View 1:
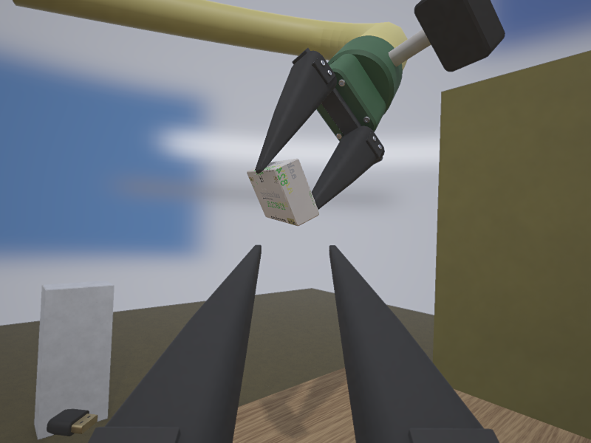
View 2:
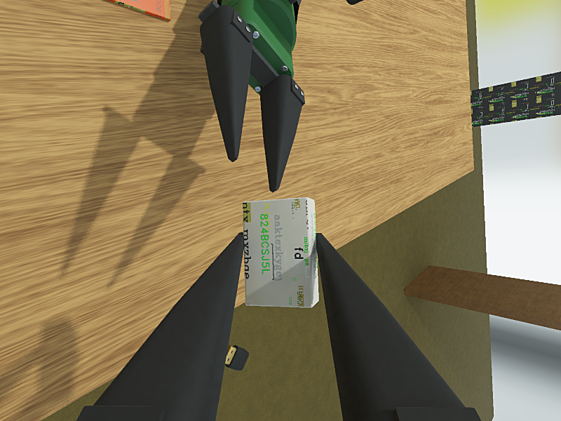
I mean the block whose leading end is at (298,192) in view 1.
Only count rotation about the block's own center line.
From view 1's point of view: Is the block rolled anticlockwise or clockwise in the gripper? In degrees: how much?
17.9° clockwise
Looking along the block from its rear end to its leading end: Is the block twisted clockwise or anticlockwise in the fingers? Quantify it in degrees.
17.9° anticlockwise
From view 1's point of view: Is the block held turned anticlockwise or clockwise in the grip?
clockwise
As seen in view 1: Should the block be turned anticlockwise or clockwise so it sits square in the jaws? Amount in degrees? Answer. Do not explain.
17.9° anticlockwise
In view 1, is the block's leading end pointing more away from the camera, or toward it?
toward
